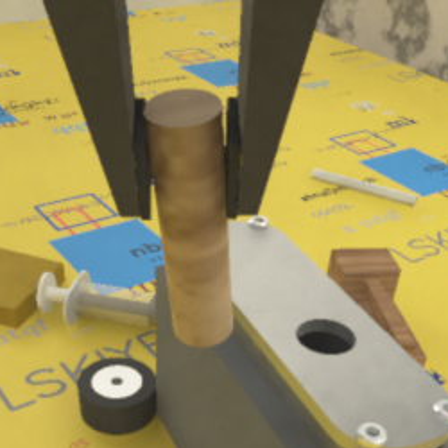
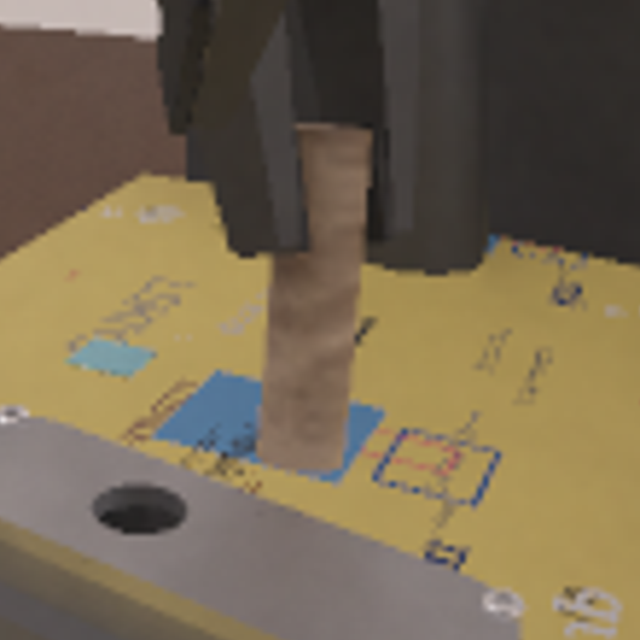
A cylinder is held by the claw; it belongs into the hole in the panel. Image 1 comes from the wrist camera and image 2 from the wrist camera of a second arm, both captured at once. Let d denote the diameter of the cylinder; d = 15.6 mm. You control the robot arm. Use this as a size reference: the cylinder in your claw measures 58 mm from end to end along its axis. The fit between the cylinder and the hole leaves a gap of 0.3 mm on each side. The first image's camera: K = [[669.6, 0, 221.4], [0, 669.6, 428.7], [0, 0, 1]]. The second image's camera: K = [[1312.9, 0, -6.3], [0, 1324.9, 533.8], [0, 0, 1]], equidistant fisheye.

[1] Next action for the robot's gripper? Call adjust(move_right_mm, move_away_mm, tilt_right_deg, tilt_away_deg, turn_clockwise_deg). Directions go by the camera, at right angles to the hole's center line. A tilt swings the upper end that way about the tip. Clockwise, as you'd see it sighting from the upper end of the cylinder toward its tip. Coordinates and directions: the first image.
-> adjust(32.5, 4.0, 5, 8, 0)
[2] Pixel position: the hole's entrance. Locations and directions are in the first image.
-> (325, 336)
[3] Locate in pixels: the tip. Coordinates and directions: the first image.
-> (203, 326)
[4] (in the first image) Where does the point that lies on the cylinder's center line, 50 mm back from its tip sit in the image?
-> (186, 145)
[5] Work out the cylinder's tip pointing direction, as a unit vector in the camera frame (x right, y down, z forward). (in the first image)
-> [0.05, 0.62, 0.78]
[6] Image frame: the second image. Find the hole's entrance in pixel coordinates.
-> (139, 508)
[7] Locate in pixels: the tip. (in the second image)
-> (299, 458)
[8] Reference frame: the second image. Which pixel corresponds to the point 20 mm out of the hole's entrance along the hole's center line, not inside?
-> (142, 400)
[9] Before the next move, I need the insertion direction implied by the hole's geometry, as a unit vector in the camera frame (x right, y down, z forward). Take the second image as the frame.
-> [0.03, 0.85, 0.53]
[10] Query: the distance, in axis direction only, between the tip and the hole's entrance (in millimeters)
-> 1.4 mm
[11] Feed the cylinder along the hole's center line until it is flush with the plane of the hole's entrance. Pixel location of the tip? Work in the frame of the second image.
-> (299, 465)
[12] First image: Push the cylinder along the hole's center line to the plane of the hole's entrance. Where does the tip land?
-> (203, 330)
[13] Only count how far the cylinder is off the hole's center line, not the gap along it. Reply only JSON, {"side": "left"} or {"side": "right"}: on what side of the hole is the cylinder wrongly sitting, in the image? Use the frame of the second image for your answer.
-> {"side": "right"}
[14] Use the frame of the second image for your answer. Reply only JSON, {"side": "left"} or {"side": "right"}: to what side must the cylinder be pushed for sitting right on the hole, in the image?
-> {"side": "left"}
